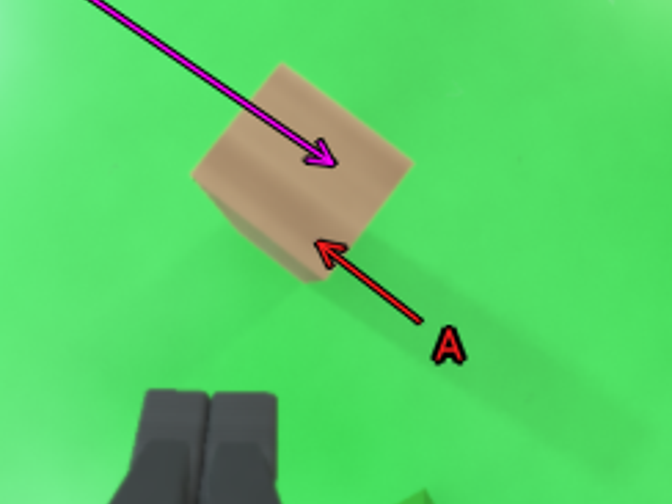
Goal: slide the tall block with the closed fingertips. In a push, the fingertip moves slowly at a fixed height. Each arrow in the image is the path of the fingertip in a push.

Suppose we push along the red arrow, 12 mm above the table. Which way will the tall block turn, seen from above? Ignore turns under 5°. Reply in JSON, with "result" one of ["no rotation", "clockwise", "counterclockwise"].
{"result": "no rotation"}
